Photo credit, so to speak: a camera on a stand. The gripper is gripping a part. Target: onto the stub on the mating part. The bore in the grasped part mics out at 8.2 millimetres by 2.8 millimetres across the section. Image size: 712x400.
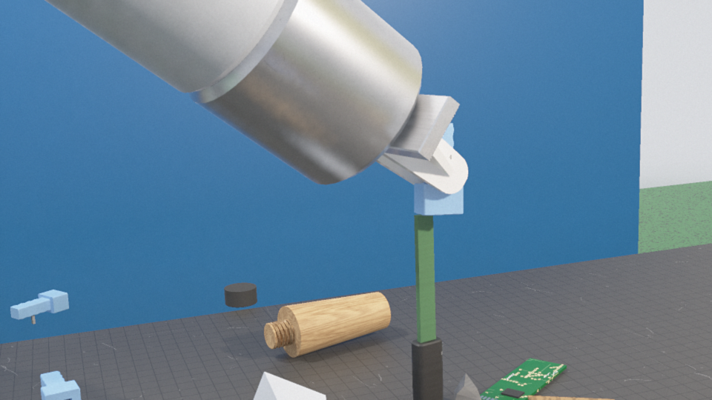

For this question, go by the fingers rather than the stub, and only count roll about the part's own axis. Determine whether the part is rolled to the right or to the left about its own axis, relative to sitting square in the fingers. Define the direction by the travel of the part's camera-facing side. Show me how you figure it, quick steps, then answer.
Across its bottom, its midline runs from (418, 214) to (457, 212)
Square in the fingers, that would run from (421, 214) to (455, 212)
So it's rolled about 15° to the left
Answer: left
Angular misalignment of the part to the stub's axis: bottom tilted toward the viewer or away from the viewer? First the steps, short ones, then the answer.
If it were straight, the part would be seen about 78° from end-on
It's seen about 84° from end-on
Its rear end leans 84 - 78 = 6° away from the viewer, so its bottom points toward the viewer
Answer: toward
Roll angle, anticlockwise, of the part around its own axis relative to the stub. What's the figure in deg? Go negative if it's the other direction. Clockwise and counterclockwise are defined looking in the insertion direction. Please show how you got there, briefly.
Across its bottom, its midline runs from (418, 214) to (457, 212)
Matched to the stub, that would run from (421, 214) to (455, 212)
So it's rolled about 15° clockwise
Answer: -15
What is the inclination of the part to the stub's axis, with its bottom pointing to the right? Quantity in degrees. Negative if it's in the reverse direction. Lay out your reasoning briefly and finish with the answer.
Bottom at (438, 213)
10 mm back along its center line: (438, 188)
If it were straight, that would be at (437, 189)
The difference has a component of 0.6 px to the right
At about 2.49 px/mm, that's 0.6 / 2.49 = 0.2 mm
Its rear end leans asin(0.2 / 10) = 1° that way, so its bottom points to the left
Answer: -1
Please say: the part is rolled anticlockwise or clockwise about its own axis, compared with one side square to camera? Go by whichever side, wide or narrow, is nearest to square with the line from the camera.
anticlockwise
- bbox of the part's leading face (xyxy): [413, 211, 463, 215]
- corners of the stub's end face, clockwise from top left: (413, 215), (429, 212), (433, 213), (417, 216)
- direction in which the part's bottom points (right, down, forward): [0.01, 1.00, 0.10]
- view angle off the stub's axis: 78 deg
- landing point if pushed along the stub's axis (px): (438, 215)
